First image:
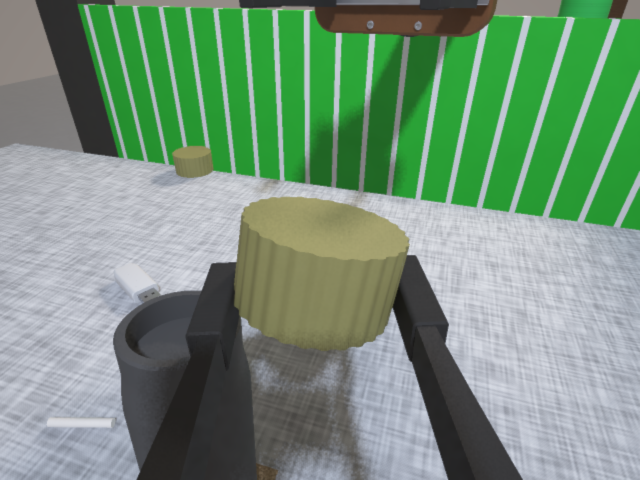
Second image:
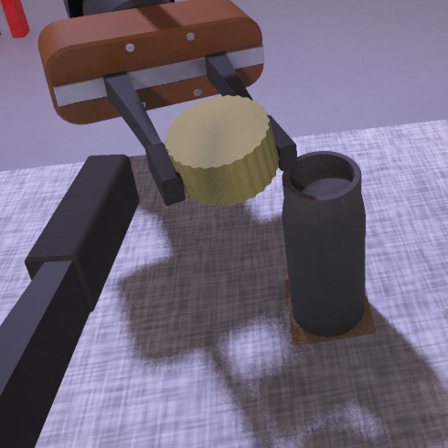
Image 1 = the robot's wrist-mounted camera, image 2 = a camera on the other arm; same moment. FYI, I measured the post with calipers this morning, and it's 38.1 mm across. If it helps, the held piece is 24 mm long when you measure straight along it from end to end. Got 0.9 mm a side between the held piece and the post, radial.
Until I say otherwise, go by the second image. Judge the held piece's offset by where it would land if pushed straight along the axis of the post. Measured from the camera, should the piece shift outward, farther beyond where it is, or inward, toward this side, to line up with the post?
Outward
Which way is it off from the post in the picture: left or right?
Left
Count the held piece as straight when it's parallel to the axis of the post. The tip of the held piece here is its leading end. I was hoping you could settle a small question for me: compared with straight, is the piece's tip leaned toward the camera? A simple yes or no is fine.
No
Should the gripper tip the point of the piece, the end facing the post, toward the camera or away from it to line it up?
Toward the camera
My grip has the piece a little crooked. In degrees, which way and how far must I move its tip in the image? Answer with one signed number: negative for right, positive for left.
5.7°
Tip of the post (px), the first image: [179, 323]
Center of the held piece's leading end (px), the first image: [311, 300]
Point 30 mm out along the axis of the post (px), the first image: [165, 238]
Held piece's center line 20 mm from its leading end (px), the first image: [324, 236]
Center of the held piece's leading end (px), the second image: [230, 167]
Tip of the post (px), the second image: [321, 174]
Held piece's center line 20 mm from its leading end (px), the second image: [219, 135]
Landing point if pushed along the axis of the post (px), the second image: [234, 193]
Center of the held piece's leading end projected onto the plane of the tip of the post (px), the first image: [310, 341]
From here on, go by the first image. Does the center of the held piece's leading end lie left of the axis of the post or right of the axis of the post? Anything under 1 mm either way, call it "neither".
Right
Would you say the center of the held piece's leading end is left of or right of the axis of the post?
Right
